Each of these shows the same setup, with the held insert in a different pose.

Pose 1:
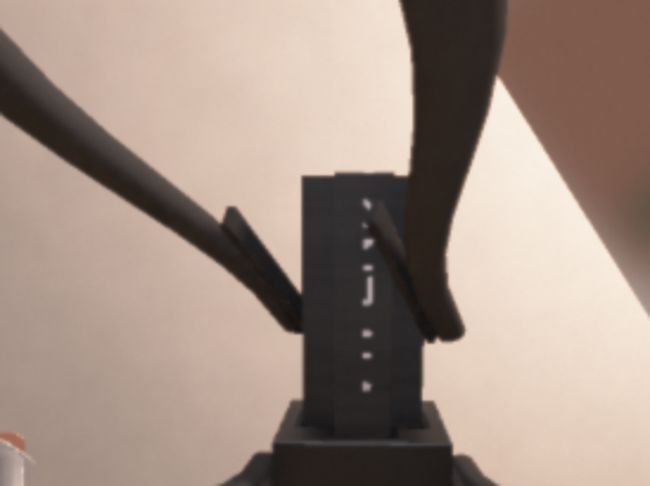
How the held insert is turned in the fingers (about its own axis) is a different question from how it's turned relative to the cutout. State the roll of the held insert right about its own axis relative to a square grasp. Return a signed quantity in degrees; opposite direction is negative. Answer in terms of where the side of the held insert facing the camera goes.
23.3
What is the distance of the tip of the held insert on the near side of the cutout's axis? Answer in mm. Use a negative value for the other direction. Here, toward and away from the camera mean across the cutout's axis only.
0.8
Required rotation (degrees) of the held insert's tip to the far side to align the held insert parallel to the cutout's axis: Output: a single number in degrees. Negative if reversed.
-0.1
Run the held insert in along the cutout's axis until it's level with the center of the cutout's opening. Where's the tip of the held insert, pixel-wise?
(362, 419)
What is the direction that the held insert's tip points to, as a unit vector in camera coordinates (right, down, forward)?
[0.00, 0.98, 0.20]

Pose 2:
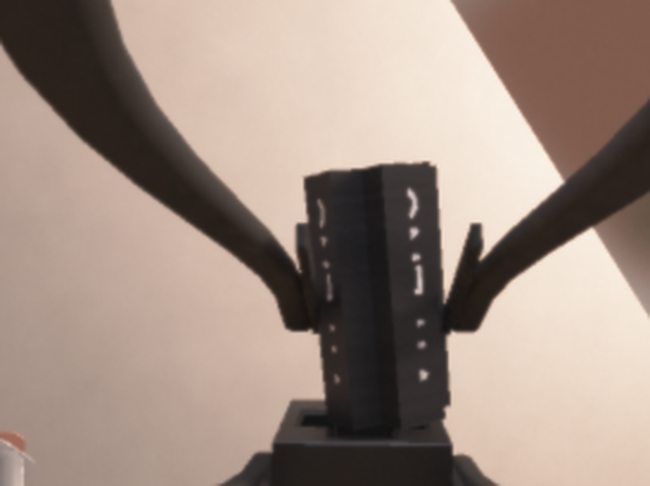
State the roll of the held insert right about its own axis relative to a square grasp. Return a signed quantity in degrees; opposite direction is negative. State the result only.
31.6
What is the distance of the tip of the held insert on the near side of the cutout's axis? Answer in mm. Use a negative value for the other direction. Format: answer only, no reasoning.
1.2
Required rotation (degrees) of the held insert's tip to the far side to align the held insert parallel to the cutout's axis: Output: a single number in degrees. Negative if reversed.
-0.7
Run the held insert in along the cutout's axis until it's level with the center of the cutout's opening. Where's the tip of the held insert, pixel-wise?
(389, 420)
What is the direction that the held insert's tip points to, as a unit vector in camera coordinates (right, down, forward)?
[0.09, 0.97, 0.21]

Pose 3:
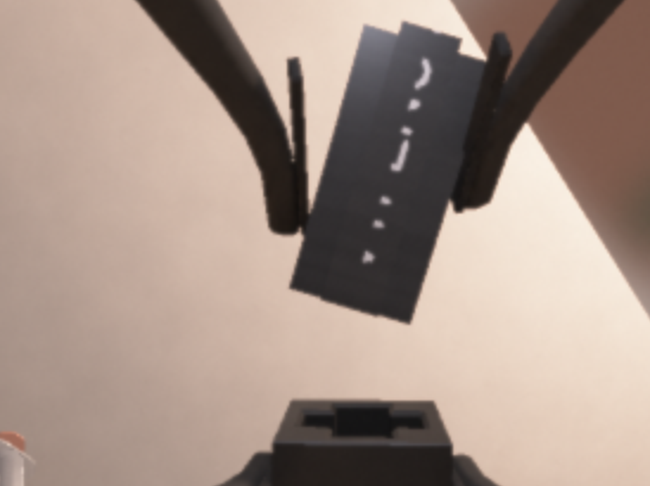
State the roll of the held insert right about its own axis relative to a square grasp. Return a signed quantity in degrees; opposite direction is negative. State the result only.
-8.5
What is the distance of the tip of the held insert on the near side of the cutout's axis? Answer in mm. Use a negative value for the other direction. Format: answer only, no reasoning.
5.4
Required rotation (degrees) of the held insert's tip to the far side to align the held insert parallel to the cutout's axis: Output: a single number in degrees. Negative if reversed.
3.1
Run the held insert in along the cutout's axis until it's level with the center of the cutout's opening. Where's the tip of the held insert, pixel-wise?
(349, 425)
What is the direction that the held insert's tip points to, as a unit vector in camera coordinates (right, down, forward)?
[-0.29, 0.95, 0.15]

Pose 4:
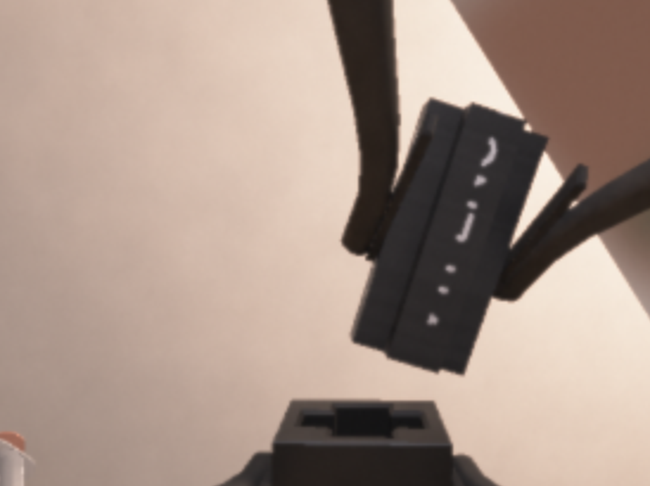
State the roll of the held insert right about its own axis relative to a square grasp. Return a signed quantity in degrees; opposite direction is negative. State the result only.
0.0
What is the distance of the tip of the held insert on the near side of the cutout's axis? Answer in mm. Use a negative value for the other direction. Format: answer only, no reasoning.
-3.0
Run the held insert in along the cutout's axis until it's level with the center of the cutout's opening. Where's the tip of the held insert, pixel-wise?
(403, 415)
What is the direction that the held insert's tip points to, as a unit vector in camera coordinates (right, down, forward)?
[-0.30, 0.93, 0.20]

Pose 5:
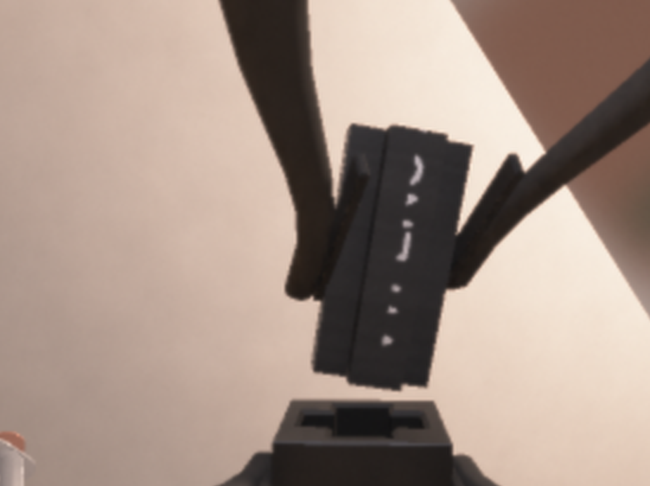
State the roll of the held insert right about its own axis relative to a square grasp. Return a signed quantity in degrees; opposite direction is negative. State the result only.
-12.7
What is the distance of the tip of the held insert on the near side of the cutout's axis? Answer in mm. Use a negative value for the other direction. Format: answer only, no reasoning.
-3.2
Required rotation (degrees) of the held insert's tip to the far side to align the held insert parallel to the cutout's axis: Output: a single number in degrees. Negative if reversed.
0.0
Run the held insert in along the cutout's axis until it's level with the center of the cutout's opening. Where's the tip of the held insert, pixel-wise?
(367, 414)
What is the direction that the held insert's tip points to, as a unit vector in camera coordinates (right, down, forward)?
[-0.16, 0.97, 0.21]

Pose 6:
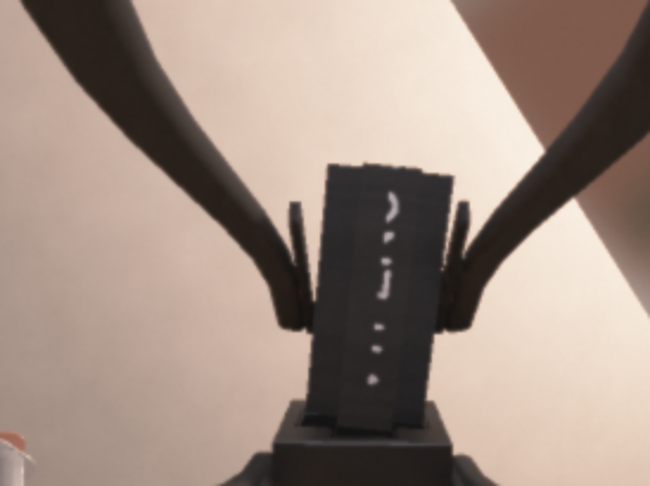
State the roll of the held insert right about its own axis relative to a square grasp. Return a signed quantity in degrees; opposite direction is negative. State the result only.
0.0
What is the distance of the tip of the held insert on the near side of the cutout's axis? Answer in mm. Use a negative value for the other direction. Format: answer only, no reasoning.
0.7
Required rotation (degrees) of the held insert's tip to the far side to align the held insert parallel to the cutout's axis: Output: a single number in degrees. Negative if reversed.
0.0
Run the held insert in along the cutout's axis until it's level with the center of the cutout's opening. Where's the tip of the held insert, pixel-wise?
(363, 419)
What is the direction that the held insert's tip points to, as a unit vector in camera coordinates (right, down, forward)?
[-0.10, 0.97, 0.21]

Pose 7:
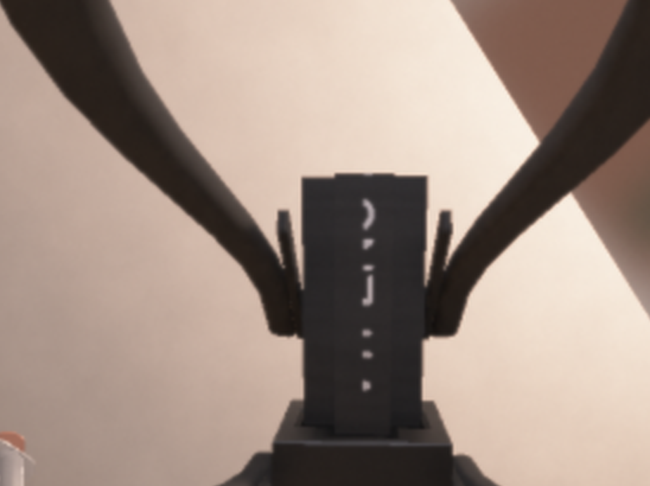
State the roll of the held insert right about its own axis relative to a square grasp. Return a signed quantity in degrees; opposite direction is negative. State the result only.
0.0
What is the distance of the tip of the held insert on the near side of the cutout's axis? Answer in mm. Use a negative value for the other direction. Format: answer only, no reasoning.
0.0
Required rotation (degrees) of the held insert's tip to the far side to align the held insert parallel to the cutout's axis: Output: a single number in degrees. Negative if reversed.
0.0
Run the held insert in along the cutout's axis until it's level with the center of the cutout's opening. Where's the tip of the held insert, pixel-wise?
(362, 418)
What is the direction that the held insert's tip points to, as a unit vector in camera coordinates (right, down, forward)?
[0.00, 0.98, 0.20]

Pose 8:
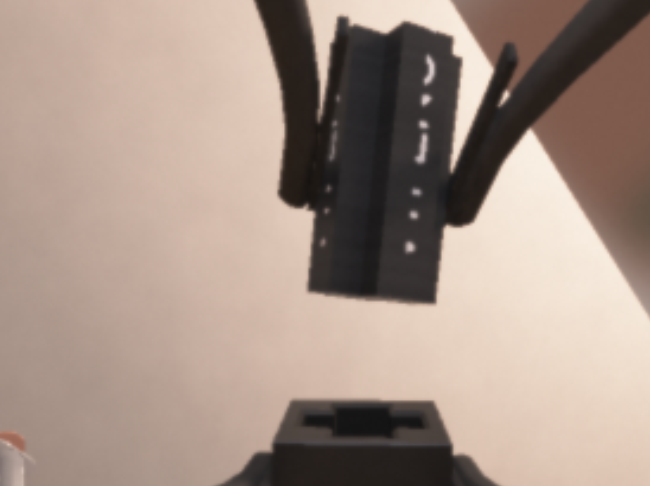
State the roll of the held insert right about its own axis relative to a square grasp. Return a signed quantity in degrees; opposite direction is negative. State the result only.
17.6
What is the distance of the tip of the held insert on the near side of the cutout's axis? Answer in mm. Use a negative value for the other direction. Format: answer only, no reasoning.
1.0
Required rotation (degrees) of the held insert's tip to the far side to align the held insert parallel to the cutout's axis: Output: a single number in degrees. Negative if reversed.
7.4
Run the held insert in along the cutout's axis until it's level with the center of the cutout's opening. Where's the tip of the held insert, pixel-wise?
(369, 419)
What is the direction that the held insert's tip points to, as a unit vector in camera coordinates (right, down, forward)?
[-0.10, 0.99, 0.08]
